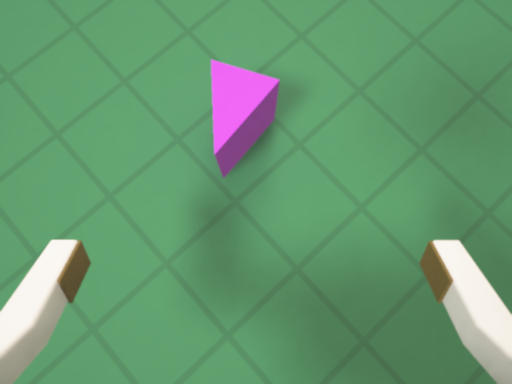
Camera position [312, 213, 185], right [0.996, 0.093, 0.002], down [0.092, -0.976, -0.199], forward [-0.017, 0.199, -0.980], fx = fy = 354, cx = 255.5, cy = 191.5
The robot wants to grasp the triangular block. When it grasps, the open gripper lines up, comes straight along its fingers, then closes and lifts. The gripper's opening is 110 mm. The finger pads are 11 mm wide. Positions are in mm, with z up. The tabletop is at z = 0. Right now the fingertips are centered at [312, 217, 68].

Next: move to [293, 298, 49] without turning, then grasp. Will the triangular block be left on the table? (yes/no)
yes

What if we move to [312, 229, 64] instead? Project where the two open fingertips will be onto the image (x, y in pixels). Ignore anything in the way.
[98, 216] and [418, 217]

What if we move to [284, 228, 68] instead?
[11, 210] and [340, 210]

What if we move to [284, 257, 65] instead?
[35, 130] and [342, 130]

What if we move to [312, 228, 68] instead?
[92, 219] and [423, 219]

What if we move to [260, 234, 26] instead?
[24, 205] and [267, 206]
